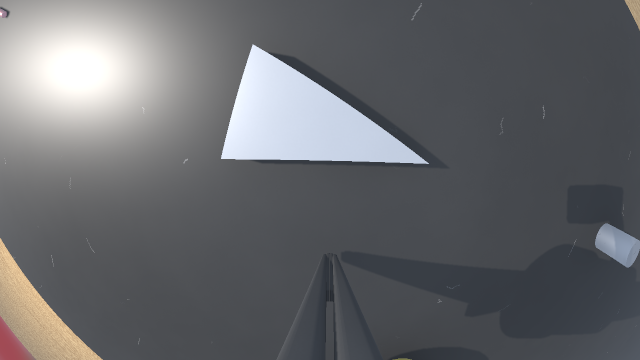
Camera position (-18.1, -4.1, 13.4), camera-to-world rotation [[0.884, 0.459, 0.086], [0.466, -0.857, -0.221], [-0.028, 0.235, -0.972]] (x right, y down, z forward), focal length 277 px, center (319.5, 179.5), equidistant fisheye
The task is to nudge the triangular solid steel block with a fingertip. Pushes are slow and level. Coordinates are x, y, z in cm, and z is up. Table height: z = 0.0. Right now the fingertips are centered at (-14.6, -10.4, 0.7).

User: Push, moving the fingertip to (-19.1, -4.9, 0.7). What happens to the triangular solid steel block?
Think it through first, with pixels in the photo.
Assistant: The push goes from (329, 258) to (300, 121).
In the photo, it goes mostly up.
The center of mass is at (301, 120).
The push's line passes through the center of mass.
Pushing up, through the center of mass, slides it with almost no turn.
Answer: It slides along with almost no turn.
